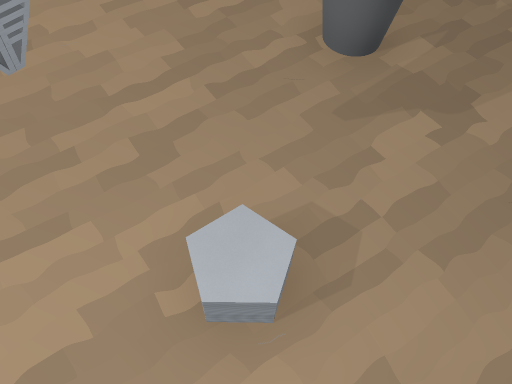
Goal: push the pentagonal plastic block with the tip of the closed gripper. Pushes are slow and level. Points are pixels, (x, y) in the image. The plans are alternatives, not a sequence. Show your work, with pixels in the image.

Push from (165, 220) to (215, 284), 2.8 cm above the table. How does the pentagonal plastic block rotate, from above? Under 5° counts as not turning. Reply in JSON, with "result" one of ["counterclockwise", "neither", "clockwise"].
Center of mass: (241, 267)
Looking along the push, its line passes 1.9 cm right of the center of mass.
Pushing on the right turns it counterclockwise.
Answer: {"result": "counterclockwise"}

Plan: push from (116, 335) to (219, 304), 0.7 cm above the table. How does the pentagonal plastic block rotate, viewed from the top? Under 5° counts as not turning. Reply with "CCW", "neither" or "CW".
Center of mass: (241, 267)
Looking along the push, its line passes 1.4 cm right of the center of mass.
Pushing on the right turns it counterclockwise.
Answer: CCW
